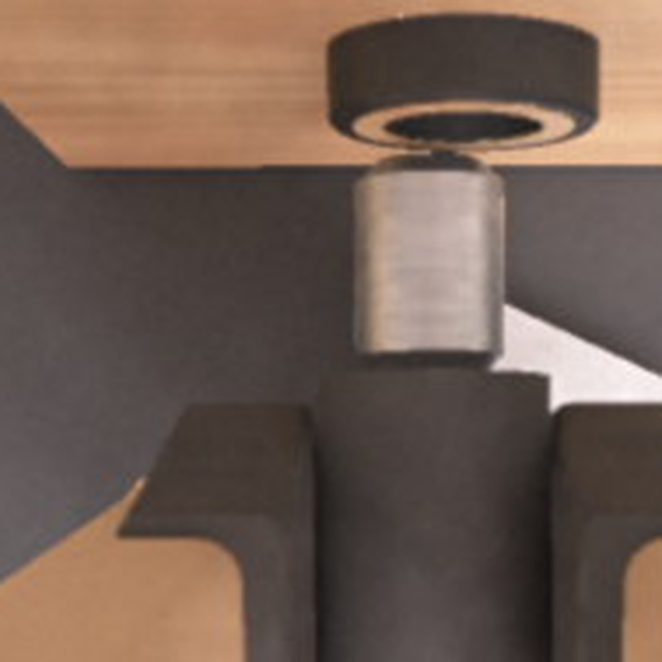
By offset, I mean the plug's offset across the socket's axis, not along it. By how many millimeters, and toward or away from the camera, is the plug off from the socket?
3.7 mm away from the camera.

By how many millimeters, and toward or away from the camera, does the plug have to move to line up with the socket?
3.7 mm toward the camera.

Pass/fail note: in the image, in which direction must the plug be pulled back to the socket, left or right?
Right

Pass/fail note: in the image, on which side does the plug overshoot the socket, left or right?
Left
